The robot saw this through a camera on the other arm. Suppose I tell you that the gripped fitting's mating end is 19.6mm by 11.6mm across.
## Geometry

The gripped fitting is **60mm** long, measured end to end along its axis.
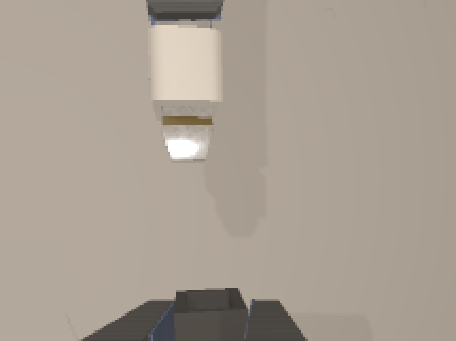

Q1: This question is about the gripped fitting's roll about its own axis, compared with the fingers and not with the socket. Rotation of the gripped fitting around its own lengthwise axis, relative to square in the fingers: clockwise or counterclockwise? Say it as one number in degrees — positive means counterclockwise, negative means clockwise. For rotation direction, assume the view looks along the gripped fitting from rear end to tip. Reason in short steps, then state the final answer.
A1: Across its tip, its midline runs from [171, 160] to [204, 160]
Square in the fingers, that would run from [171, 160] to [204, 160]
So it's rolled about 0°
=> 0
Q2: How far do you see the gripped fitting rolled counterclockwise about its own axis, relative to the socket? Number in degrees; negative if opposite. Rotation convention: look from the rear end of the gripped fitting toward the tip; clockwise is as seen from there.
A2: 1
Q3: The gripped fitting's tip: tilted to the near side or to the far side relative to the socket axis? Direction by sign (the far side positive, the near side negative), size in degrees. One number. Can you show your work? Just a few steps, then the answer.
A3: If it were straight, the gripped fitting would be seen about 93° from end-on
It's seen about 93° from end-on
Its rear end leans 93 - 93 = 0°
=> 0
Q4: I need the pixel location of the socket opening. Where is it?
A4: [209, 299]
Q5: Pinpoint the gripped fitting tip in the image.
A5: [187, 160]
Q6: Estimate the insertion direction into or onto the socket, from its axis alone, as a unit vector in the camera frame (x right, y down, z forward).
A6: [0.01, 0.99, 0.11]
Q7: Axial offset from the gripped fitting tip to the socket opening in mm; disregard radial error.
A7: 36.4 mm
